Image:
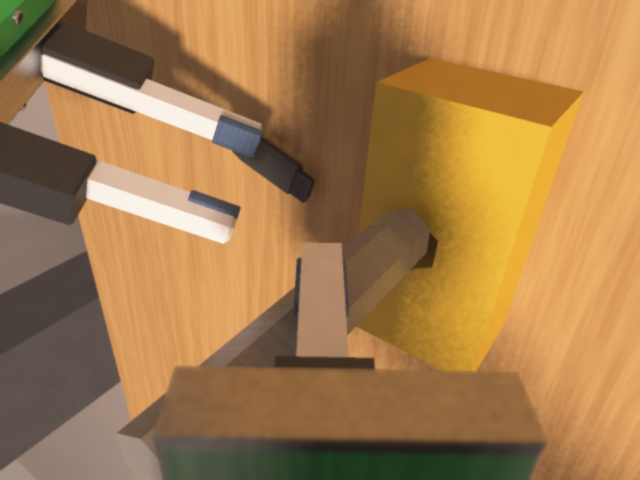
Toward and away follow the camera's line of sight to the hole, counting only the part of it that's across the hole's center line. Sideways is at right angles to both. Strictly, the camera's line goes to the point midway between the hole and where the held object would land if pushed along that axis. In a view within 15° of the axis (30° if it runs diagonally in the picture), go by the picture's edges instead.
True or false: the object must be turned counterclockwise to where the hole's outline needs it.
False

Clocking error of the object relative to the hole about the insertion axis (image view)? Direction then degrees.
CCW 2 deg

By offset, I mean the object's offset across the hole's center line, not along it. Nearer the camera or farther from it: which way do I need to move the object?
Farther from it.

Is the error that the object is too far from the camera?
No

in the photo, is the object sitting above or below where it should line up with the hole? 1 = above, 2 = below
1

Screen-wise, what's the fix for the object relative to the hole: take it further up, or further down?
Take it further down on the screen.
